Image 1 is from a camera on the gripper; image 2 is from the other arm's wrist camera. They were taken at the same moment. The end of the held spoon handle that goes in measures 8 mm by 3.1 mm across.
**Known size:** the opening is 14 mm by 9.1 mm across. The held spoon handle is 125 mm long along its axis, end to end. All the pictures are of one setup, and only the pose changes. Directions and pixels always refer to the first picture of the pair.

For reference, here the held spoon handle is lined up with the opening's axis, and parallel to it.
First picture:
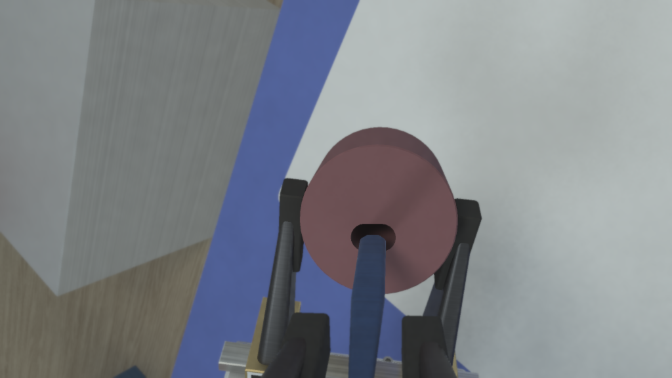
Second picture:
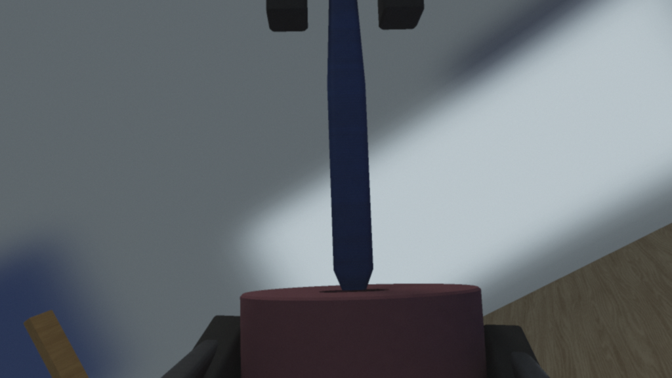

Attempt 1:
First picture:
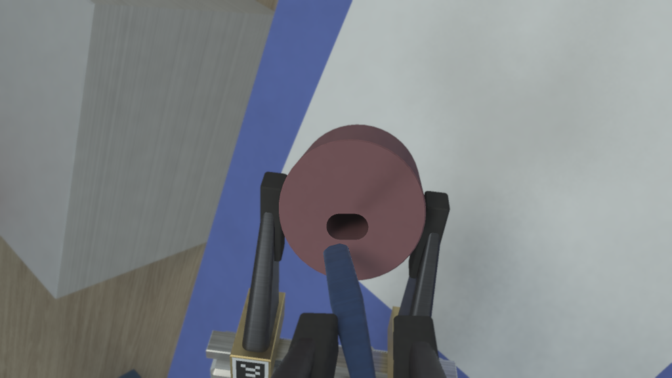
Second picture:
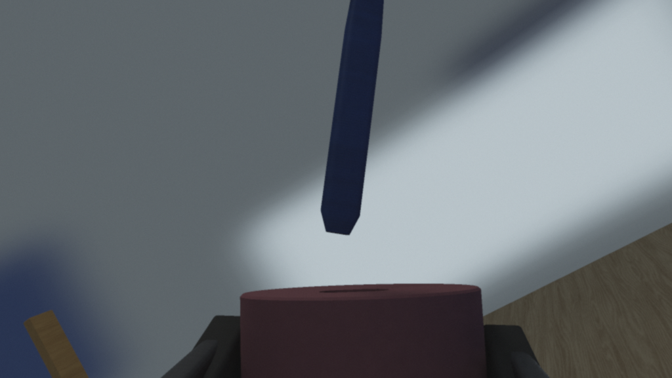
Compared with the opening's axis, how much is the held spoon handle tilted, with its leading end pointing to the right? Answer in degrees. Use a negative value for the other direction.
-8

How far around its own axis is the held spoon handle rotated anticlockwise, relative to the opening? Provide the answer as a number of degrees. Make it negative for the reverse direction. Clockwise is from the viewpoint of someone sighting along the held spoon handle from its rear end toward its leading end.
13

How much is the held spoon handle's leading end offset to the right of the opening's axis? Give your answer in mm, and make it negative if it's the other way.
-2.1

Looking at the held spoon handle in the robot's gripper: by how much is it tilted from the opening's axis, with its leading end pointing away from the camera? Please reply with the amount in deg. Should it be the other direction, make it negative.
5

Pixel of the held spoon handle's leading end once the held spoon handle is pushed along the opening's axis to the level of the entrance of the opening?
[338, 235]

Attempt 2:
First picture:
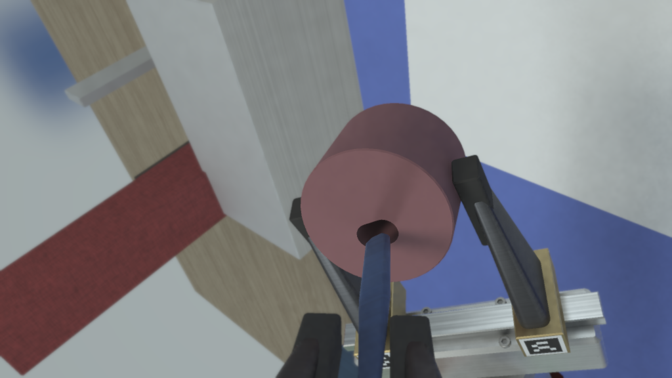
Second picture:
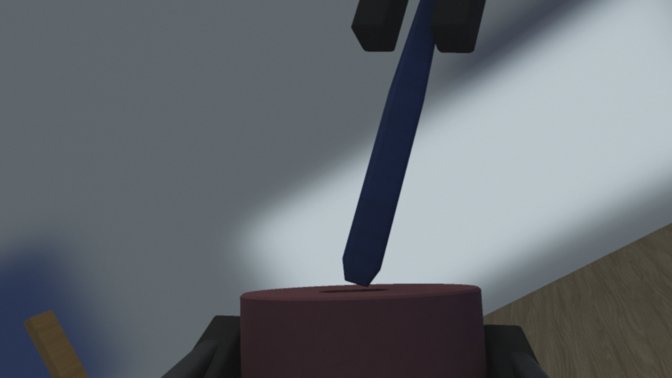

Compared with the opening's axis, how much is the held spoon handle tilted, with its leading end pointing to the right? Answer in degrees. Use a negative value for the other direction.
-6

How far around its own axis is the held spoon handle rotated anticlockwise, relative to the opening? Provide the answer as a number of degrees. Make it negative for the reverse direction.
1

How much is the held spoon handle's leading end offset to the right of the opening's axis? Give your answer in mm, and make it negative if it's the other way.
0.7

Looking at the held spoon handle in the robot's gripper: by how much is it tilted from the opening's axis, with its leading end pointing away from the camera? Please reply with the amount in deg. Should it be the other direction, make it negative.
19

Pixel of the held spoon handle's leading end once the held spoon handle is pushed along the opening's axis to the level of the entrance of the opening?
[379, 235]

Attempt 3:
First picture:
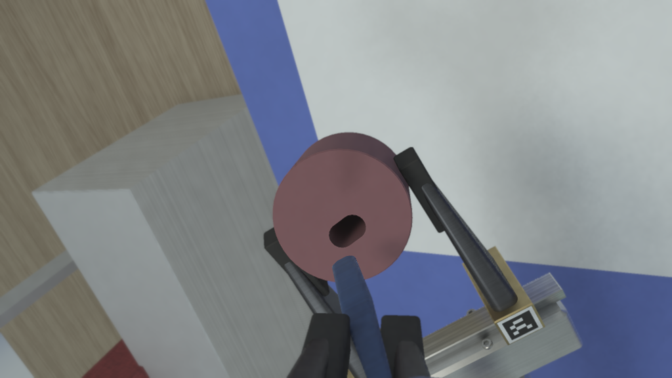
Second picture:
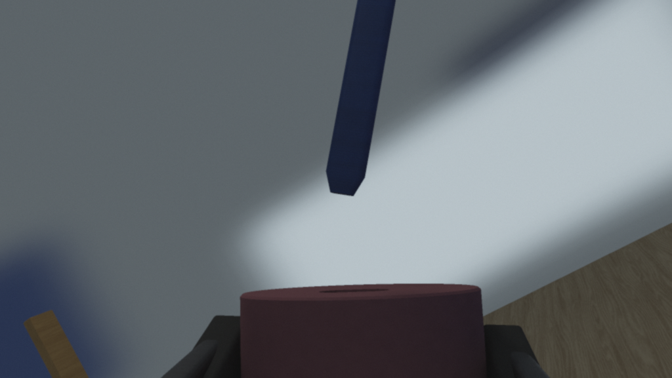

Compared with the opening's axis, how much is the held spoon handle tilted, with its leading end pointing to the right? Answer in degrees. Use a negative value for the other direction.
-7

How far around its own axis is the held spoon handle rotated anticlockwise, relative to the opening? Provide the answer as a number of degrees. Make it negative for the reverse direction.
-13

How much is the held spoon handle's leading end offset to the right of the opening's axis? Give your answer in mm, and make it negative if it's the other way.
0.8

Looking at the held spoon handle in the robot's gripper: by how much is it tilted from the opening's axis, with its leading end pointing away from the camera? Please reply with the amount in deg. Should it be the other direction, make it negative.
10

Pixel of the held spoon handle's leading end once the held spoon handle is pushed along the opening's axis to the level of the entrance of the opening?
[347, 240]
